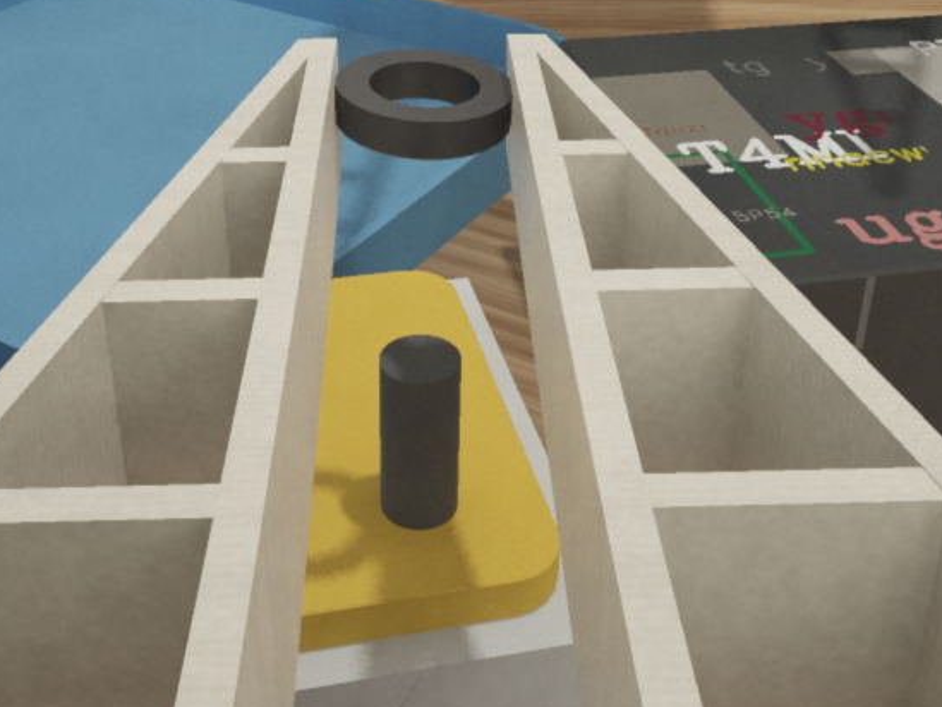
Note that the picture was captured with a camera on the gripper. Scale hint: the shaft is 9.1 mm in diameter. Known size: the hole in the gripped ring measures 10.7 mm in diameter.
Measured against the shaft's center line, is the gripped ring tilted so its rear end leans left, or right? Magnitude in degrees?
right, 3 degrees
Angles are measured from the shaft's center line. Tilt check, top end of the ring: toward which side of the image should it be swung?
Left
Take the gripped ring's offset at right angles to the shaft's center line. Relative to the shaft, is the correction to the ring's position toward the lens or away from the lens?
Away from the lens
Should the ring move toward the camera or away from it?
away
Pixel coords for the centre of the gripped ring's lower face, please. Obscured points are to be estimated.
[422, 121]
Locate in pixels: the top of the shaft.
[420, 358]
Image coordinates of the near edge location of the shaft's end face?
[420, 383]
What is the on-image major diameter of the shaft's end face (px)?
82 px
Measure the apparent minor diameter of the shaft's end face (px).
49 px
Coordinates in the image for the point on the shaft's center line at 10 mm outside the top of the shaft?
[421, 281]
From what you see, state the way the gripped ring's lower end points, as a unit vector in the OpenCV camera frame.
[-0.06, 0.90, 0.43]
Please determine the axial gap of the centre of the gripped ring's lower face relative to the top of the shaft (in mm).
30.6 mm
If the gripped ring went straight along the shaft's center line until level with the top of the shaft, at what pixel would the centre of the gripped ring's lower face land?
[420, 378]
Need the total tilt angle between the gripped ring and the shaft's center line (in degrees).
3 degrees
